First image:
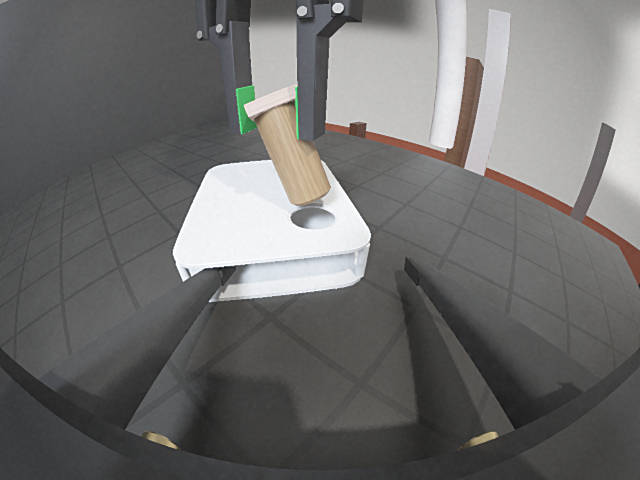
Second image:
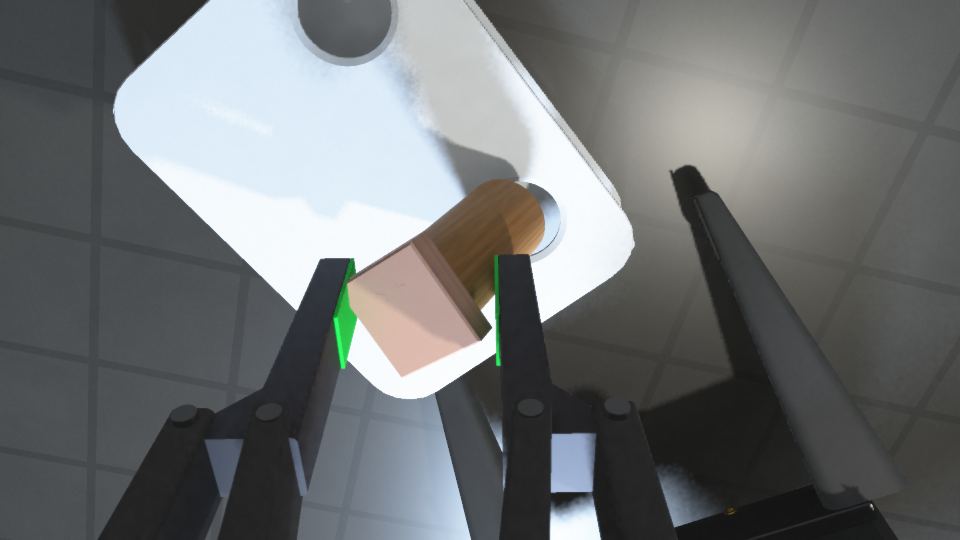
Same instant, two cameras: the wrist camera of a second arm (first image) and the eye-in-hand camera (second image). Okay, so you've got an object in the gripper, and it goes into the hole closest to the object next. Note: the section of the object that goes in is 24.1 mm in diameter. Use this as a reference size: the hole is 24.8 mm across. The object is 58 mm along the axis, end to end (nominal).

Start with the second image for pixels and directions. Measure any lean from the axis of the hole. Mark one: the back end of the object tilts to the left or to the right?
left
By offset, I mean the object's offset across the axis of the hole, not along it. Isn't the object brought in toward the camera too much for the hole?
Yes
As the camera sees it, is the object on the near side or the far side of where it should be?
the near side
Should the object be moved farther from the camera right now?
Yes
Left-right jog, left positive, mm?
-3.0 mm
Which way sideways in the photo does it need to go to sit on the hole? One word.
right
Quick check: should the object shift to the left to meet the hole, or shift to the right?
It should shift to the right.
